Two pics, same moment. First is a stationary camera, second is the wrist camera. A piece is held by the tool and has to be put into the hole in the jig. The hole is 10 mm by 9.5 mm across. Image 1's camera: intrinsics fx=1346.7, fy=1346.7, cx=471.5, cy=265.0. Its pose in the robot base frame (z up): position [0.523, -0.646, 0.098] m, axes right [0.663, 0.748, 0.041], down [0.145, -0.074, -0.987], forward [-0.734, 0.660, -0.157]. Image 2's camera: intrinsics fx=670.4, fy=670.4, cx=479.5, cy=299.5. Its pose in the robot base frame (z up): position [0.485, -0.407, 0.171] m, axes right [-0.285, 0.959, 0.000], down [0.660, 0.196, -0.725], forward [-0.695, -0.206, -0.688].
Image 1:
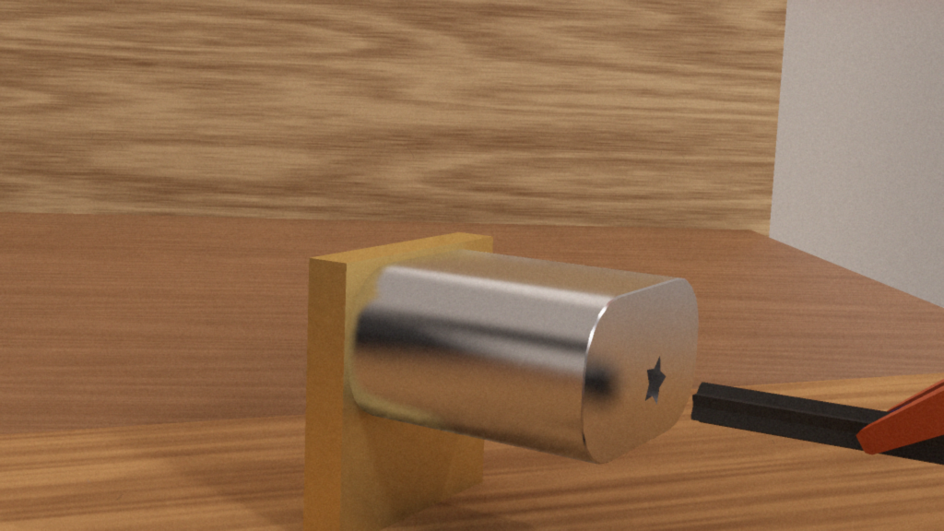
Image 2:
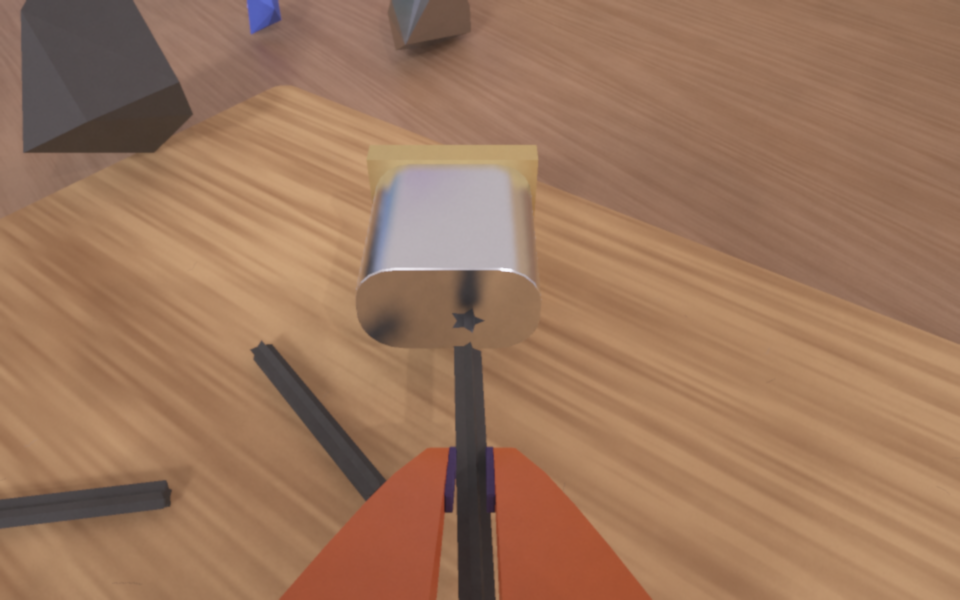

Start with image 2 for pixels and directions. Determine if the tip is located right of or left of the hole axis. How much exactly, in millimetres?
0.0 mm
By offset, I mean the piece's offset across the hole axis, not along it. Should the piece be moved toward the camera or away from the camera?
toward the camera
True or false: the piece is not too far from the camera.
False
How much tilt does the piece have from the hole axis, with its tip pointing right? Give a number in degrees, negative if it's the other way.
-2
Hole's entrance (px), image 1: x=655, y=381
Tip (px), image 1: x=696, y=403
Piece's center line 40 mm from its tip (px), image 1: x=911, y=439
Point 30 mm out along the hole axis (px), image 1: x=806, y=408
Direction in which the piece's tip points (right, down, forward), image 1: [-0.87, -0.11, 0.48]
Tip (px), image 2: x=466, y=350
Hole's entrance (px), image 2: x=466, y=320
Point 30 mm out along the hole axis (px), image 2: x=465, y=405
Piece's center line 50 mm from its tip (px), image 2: x=472, y=517
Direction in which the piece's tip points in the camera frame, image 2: [-0.04, -0.69, 0.73]
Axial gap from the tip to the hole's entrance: 8.8 mm
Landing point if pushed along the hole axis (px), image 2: x=466, y=327
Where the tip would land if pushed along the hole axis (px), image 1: x=654, y=395
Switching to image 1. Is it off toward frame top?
No
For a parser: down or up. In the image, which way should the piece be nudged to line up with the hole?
up
